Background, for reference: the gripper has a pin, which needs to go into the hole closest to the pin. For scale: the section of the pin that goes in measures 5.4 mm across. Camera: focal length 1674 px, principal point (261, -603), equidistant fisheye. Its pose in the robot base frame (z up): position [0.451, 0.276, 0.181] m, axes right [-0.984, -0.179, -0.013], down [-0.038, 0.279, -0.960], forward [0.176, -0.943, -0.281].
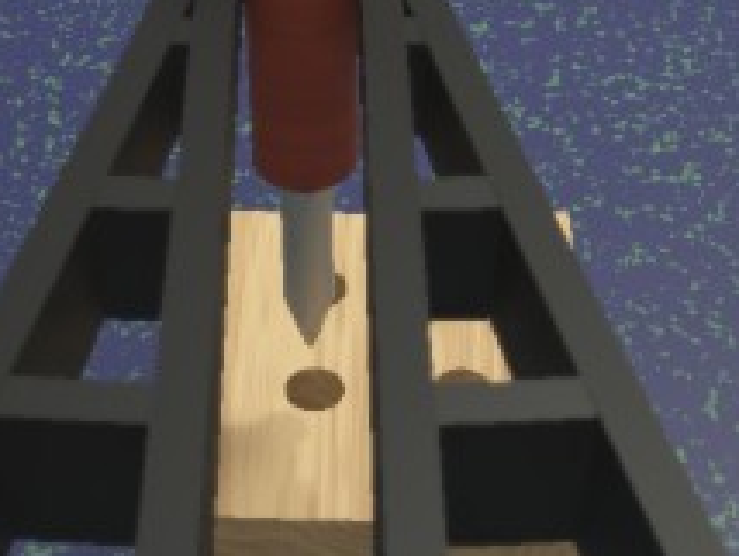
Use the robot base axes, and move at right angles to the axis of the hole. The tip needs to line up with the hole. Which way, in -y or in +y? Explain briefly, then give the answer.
Move right ≈ 0.5 mm, along [-0.99, -0.15, 0.00]
Move away from the camera ≈ 1.9 mm, along [0.15, -0.99, 0.00]
y: 0.5 × -0.15 + 1.9 × -0.99 = -2.0 mm
Answer: -y

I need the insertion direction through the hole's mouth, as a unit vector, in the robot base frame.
[0.00, 0.00, -1.00]

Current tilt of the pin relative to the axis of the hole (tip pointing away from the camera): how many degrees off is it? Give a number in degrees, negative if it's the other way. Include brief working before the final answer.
Tip at (310, 344)
30 mm back along its center line: (304, 146)
If it were straight, that would be at (311, 151)
The difference has a component of 4.6 px away from the camera
At about 6.52 px/mm, that's 4.6 / 6.52 = 0.7 mm
Its upper end leans asin(0.7 / 30) = 1° that way, so its tip points toward the camera
Answer: -1

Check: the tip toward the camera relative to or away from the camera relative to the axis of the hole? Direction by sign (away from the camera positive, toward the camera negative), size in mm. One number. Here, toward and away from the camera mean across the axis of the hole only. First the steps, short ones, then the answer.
Tip at (310, 344), hole at (314, 389)
Gap along the axis ≈ 10.3 mm
Pushed straight in, it lands at (310, 401)
Its miss has a component of 12.0 px toward the camera
Scale that way ≈ 6.41 px/mm
Offset = 12.0 / 6.41 = 1.9 mm
Answer: -1.9

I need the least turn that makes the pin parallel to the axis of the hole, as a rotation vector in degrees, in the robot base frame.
[-1, -1, 0]

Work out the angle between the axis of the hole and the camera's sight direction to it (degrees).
40 deg

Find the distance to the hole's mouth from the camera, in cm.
20.2 cm

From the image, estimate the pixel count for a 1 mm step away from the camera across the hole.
6.4

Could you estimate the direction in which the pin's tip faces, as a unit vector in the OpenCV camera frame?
[0.03, 0.97, 0.26]

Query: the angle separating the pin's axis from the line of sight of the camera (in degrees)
43 deg

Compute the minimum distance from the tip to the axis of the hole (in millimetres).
1.9 mm
